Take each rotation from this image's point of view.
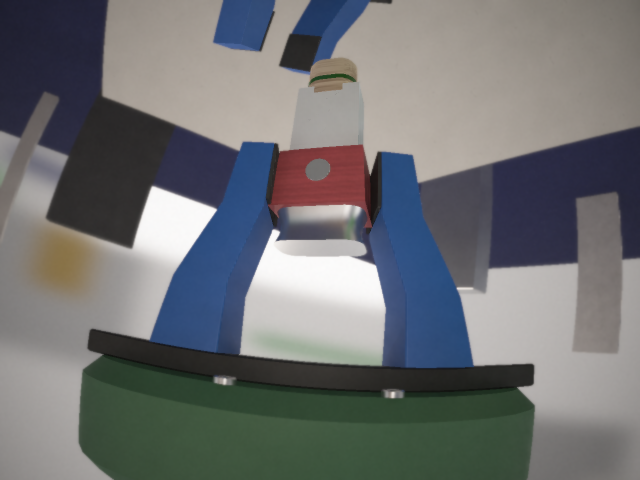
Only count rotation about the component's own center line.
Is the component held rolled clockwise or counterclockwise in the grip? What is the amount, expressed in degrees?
15° counterclockwise
